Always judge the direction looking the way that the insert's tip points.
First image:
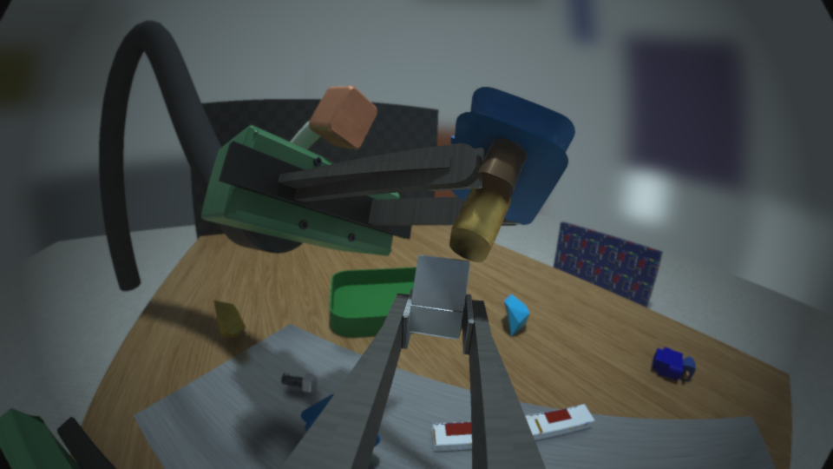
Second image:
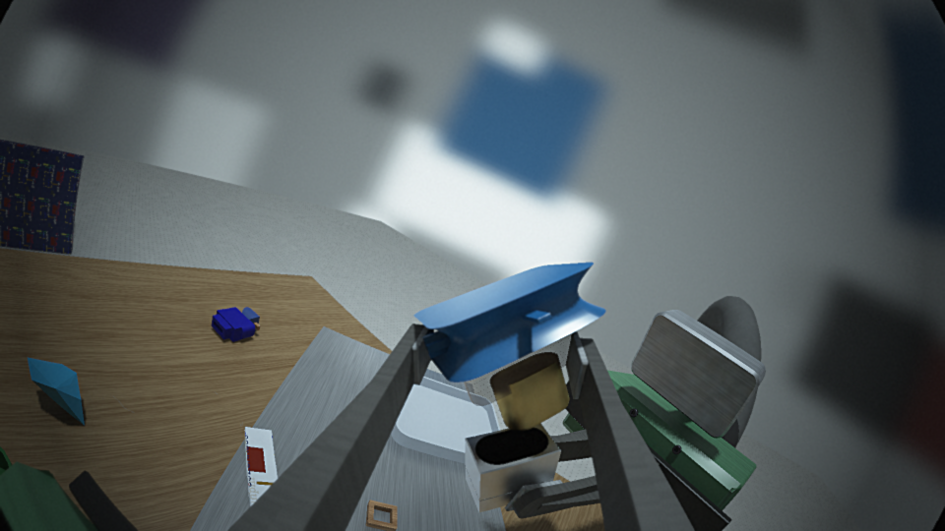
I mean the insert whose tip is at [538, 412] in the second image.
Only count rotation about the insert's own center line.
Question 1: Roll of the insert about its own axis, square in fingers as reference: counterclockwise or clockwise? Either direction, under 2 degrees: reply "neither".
counterclockwise

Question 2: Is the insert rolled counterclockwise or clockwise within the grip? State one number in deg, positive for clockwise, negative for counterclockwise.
-26
